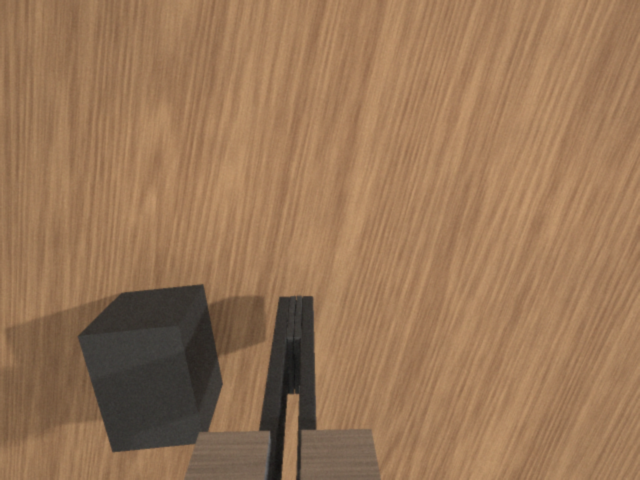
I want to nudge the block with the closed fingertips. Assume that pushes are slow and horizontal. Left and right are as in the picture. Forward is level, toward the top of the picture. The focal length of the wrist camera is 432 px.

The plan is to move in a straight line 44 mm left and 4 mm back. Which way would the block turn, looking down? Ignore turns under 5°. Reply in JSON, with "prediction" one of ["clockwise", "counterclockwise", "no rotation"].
{"prediction": "counterclockwise"}
